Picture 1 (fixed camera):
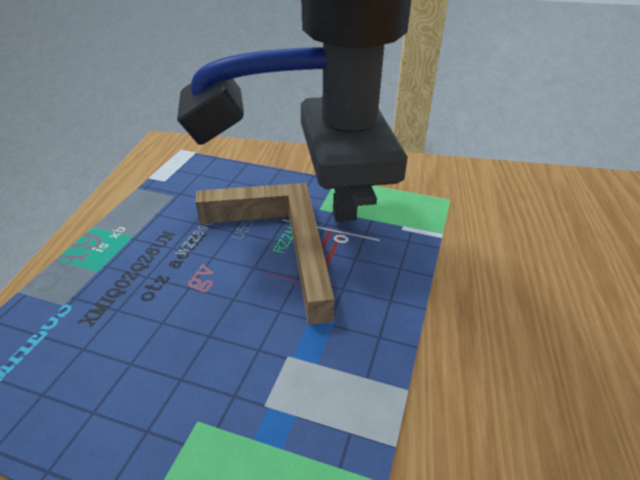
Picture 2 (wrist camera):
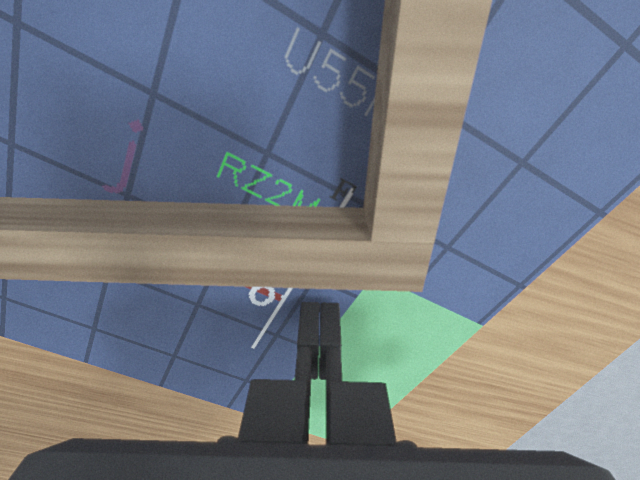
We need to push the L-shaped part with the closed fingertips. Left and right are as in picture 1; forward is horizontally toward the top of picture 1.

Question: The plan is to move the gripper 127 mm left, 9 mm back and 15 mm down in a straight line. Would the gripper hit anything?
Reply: Yes.
